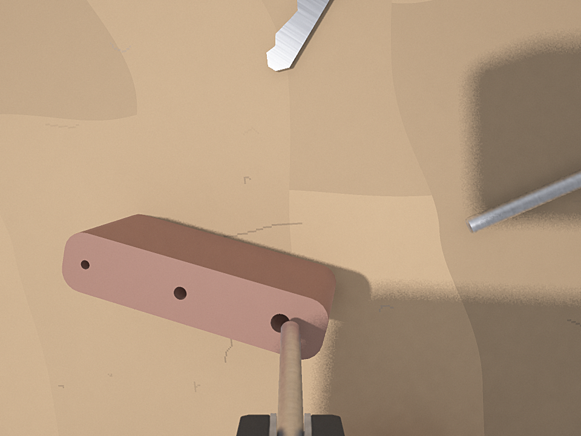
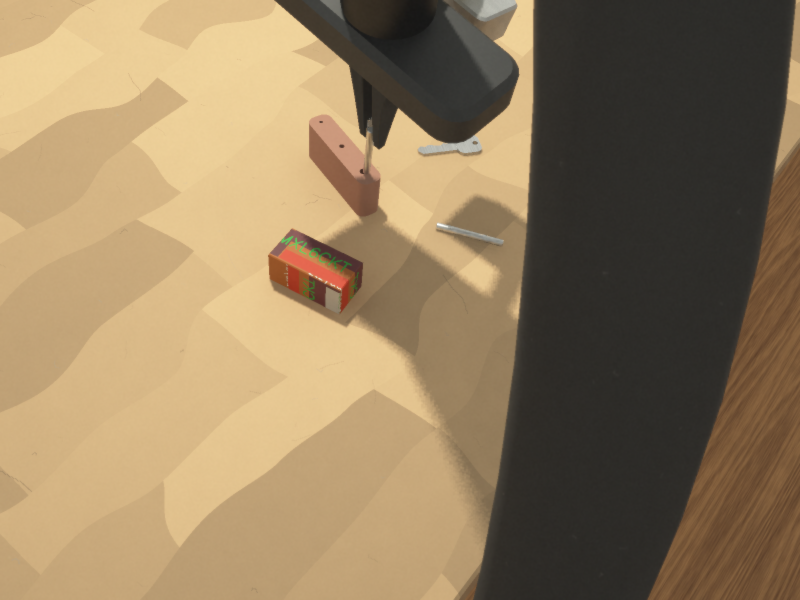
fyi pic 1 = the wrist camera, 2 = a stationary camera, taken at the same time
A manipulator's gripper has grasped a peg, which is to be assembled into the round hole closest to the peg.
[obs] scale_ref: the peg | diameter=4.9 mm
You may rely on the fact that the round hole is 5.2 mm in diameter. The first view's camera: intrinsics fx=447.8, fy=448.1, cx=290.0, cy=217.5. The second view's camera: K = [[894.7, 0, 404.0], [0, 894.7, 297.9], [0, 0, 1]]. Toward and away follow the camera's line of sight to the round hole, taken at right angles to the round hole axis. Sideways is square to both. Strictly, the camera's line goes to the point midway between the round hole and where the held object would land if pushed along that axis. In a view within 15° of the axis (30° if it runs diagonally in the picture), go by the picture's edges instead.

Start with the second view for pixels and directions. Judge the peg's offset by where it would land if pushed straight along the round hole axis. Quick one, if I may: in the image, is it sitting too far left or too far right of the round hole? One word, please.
right
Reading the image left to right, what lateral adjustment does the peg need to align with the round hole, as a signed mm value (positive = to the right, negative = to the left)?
-2.1 mm
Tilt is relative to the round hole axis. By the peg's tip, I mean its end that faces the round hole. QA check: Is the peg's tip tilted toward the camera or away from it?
The tip is tilted 12° away from the camera.
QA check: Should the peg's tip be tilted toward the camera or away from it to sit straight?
The tip should be tilted 12° toward the camera.
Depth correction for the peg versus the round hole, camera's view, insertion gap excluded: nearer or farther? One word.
farther
